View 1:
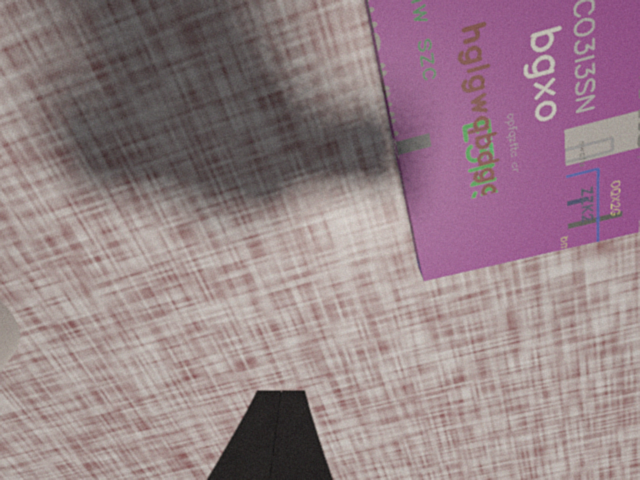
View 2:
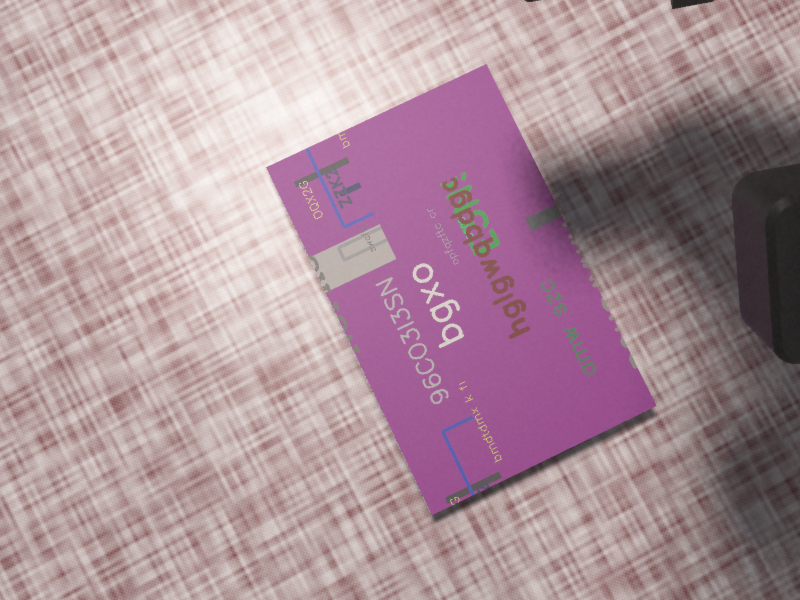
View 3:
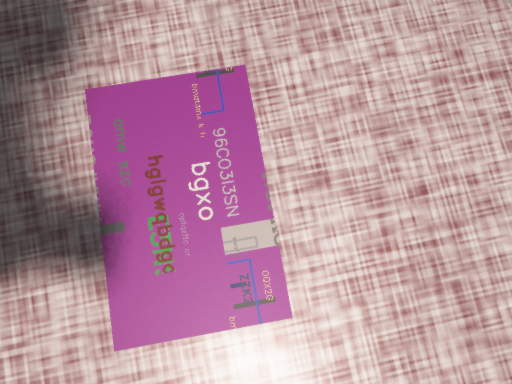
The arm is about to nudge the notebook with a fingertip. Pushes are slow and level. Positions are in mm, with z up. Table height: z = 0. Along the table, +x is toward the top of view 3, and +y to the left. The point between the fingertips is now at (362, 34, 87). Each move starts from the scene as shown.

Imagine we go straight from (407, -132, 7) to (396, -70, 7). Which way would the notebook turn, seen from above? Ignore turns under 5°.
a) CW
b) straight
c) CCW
a

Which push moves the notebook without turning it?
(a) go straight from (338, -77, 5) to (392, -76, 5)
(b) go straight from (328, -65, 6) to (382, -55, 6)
(b)

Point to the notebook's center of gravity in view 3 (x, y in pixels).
(185, 200)
